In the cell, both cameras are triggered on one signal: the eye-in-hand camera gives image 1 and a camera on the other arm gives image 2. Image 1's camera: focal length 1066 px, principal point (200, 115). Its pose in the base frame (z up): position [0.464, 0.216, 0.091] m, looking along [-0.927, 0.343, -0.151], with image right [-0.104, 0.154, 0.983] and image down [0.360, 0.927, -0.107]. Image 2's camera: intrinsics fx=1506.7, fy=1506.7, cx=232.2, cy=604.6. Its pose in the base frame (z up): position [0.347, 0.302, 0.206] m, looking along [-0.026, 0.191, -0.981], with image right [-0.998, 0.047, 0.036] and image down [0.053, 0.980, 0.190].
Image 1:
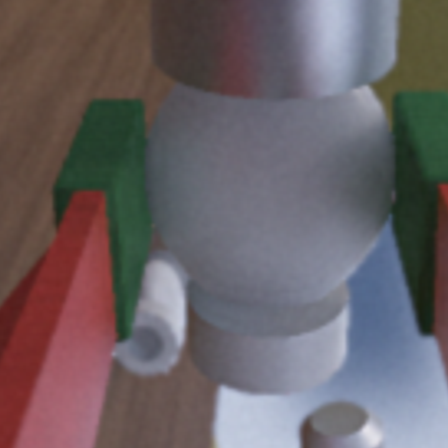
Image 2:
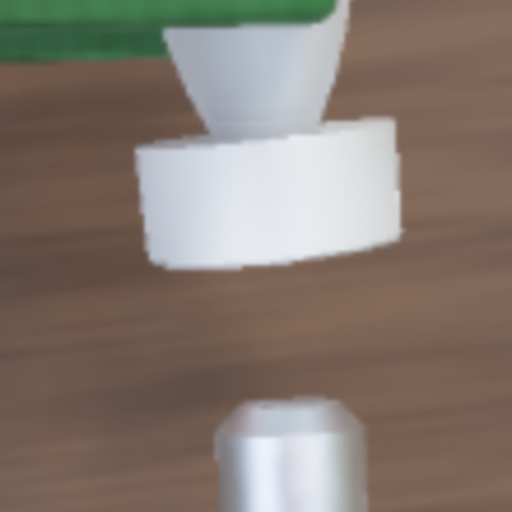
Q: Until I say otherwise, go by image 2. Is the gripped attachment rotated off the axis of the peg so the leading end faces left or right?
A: Right

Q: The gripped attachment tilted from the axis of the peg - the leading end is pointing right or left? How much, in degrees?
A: Right, 3.0 deg

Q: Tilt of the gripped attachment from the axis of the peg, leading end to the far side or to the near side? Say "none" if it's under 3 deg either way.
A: Far side

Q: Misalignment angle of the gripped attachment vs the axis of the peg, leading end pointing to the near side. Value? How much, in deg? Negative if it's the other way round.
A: -7.5

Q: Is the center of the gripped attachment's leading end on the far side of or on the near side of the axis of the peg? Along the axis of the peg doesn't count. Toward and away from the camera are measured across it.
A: Far side
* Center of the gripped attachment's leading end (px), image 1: (266, 346)
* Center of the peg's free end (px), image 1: (339, 418)
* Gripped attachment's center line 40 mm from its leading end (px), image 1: (271, 77)
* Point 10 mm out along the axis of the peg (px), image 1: (333, 357)
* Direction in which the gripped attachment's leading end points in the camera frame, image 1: [0.01, 0.91, 0.42]
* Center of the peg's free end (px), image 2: (289, 403)
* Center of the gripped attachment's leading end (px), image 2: (274, 247)
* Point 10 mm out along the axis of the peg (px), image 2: (284, 278)
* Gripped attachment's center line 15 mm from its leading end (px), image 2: (257, 62)
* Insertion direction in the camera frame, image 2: [0.05, 0.98, 0.22]
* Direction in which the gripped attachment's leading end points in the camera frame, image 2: [0.10, 0.94, 0.34]
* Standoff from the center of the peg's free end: 13 mm
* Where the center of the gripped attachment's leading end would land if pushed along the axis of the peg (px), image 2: (280, 394)
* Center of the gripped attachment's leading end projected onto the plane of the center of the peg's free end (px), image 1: (275, 421)
